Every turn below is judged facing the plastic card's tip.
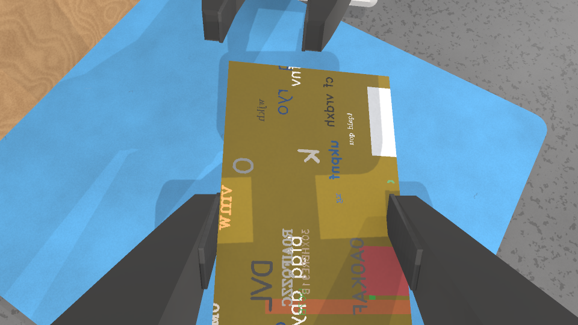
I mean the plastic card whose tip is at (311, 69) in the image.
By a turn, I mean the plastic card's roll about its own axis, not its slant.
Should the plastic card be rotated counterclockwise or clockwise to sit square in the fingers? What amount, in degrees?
Clockwise, 9.0°
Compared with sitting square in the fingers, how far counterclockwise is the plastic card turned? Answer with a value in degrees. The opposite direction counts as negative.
9.0
